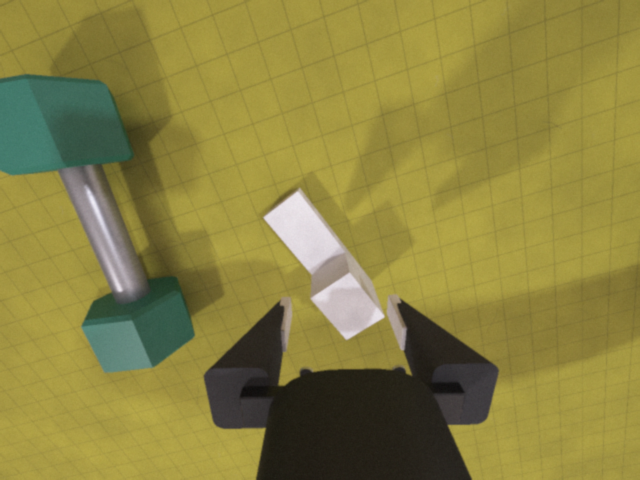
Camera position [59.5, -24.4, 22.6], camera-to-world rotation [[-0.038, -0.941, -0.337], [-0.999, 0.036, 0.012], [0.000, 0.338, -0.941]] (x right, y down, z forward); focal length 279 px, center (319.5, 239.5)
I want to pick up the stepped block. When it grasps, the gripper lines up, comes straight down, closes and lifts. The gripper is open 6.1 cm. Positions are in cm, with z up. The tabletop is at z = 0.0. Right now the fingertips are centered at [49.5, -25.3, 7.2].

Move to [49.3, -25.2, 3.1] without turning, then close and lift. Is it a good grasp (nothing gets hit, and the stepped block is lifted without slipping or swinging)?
Yes.

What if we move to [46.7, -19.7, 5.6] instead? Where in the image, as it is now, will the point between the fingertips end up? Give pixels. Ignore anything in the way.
[262, 328]

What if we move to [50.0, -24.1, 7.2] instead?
[321, 299]
